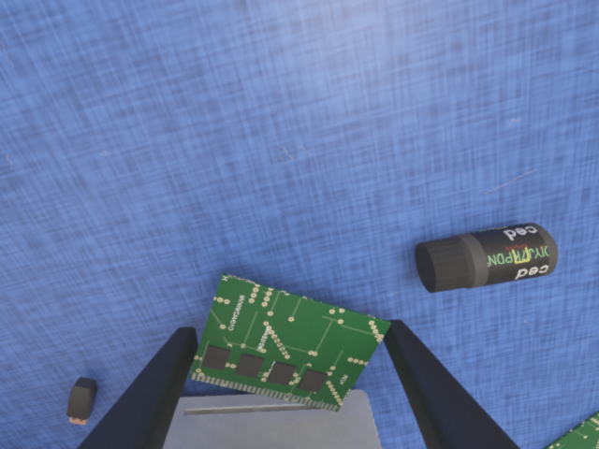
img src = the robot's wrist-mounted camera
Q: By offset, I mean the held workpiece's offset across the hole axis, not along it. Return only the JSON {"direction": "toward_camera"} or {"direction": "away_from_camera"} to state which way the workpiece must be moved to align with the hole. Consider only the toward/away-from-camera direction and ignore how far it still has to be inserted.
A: {"direction": "away_from_camera"}

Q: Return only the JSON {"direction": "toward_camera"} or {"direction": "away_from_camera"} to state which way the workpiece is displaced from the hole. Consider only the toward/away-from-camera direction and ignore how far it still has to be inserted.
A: {"direction": "toward_camera"}

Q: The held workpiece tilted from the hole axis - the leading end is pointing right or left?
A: Left

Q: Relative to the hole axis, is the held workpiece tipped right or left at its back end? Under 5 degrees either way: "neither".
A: Right
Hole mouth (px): (259, 408)
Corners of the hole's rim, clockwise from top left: (187, 409), (330, 403), (330, 407), (186, 414)
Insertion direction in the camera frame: [0.01, 0.92, 0.38]
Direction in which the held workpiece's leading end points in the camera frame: [-0.35, 0.87, 0.35]
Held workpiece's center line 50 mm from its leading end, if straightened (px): (259, 300)
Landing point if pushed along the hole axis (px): (267, 416)
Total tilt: 21 degrees
